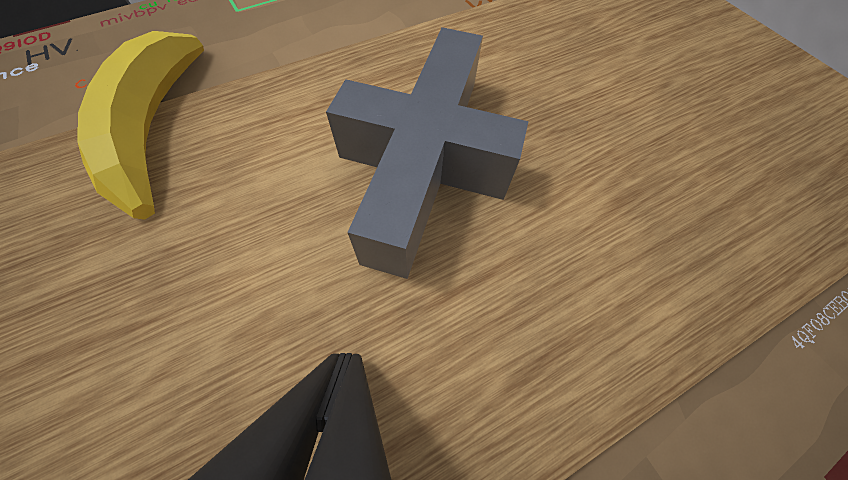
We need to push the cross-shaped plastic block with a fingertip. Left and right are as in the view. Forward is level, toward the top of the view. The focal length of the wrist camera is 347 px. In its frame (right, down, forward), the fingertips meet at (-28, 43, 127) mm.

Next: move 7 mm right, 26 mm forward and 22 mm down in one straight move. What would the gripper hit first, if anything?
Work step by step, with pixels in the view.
Path of the gripper's tip: (346, 358) to (376, 306)
Height above the table: 5 mm to -17 mm
After 7 mm, a finger hits the table at (358, 350).
Answer: The table
